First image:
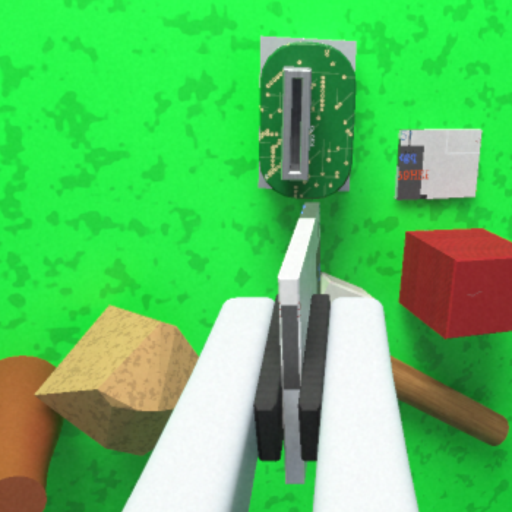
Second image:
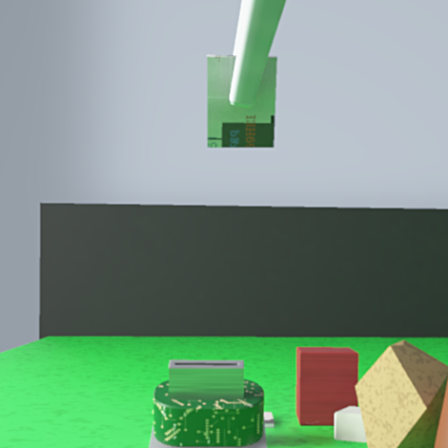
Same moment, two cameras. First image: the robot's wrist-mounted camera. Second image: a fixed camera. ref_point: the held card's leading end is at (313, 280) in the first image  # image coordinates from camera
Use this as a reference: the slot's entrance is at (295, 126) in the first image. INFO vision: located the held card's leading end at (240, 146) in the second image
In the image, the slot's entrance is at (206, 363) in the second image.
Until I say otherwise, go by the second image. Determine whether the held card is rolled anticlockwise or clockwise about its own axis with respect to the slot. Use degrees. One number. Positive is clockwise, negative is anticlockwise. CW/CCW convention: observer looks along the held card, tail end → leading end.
-3
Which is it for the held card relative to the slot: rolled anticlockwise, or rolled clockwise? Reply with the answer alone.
anticlockwise
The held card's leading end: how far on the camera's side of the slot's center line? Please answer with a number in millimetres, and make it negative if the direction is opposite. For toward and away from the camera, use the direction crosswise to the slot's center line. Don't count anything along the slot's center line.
-3.0
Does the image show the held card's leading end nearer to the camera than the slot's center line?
no
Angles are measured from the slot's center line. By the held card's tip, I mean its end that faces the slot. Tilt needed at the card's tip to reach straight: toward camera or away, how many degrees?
Toward, 6°
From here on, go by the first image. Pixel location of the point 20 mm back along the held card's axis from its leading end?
(302, 337)
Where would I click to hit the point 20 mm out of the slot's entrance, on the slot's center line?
(295, 137)
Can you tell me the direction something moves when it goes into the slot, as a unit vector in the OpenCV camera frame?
[-0.10, -0.26, 0.96]
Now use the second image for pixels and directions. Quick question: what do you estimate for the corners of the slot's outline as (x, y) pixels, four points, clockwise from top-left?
(175, 362), (237, 362), (238, 365), (175, 364)
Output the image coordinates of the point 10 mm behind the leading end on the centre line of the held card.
(241, 119)
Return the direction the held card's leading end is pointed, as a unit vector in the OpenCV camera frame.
[-0.02, 0.91, 0.41]
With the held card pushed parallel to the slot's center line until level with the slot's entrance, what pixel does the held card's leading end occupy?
(237, 360)
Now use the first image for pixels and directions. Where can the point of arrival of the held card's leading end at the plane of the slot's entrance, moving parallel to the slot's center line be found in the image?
(306, 172)
